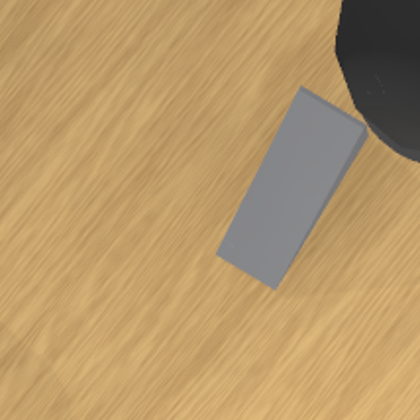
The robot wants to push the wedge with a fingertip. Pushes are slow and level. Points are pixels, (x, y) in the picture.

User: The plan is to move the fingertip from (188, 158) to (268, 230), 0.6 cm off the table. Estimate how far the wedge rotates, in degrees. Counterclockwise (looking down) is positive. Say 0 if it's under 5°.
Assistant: 36
